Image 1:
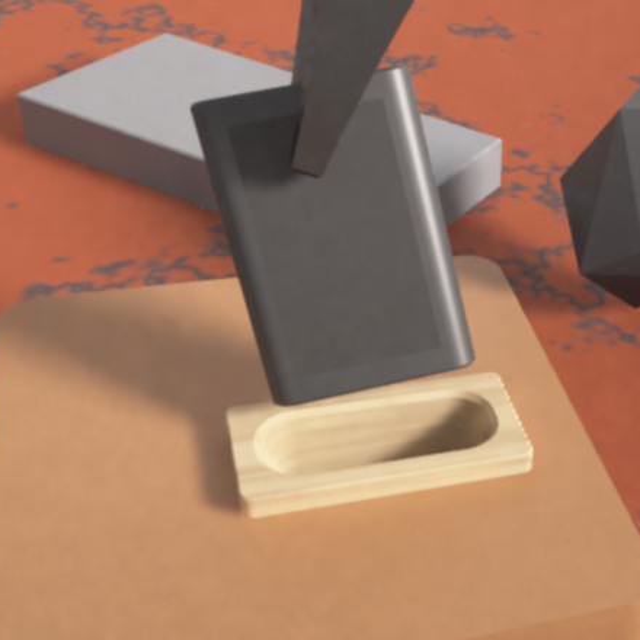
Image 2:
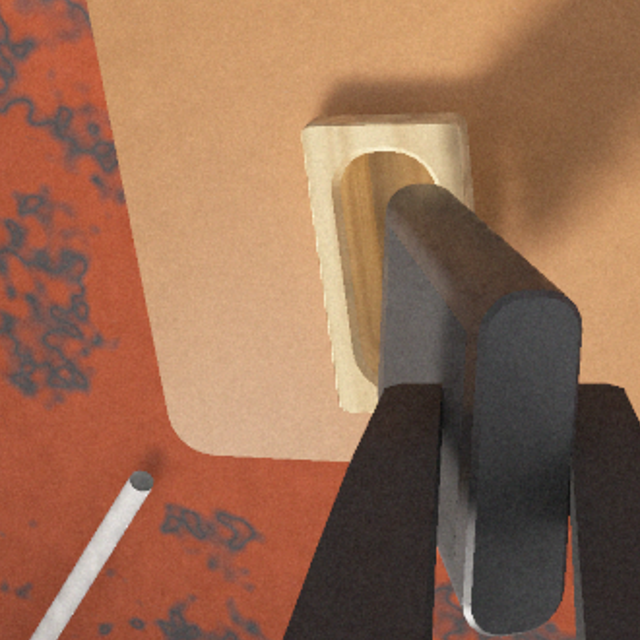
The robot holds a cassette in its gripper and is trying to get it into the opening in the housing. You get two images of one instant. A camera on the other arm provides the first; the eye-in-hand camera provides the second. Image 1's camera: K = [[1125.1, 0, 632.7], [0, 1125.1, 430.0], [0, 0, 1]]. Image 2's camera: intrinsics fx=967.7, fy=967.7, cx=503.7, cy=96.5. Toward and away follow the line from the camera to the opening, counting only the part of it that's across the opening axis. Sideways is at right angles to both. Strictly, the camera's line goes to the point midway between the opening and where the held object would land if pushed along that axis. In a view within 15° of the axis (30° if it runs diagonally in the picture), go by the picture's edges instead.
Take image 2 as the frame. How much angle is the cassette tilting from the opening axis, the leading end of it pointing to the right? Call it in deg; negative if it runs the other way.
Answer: -19
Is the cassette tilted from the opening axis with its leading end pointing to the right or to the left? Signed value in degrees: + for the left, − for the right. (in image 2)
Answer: 19
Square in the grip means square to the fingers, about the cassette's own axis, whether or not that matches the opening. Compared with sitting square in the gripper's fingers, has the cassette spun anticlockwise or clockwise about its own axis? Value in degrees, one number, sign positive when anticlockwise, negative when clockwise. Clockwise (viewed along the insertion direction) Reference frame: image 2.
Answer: -3
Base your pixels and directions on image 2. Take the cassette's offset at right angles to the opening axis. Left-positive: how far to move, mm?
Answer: 5.1 mm
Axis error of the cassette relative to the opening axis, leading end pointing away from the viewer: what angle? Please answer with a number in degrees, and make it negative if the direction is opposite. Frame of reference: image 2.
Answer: 22
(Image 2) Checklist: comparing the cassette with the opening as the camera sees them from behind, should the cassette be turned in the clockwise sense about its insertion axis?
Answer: No
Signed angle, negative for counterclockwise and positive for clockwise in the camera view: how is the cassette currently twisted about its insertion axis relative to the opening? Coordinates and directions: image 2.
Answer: 9°
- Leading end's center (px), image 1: (376, 382)
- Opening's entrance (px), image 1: (379, 429)
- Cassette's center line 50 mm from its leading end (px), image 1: (309, 117)
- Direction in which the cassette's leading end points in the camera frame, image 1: [0.18, 0.94, 0.28]
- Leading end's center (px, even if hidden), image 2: (416, 301)
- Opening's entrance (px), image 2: (395, 275)
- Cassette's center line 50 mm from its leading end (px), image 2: (508, 443)
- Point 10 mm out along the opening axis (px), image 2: (378, 304)
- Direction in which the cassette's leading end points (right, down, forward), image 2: [-0.29, -0.12, 0.95]
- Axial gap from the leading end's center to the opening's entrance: 7.3 mm
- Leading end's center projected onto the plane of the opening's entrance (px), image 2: (427, 280)
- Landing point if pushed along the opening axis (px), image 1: (377, 411)
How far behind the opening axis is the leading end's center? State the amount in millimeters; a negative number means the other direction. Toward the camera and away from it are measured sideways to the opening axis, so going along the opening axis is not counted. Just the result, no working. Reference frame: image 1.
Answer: 5.6
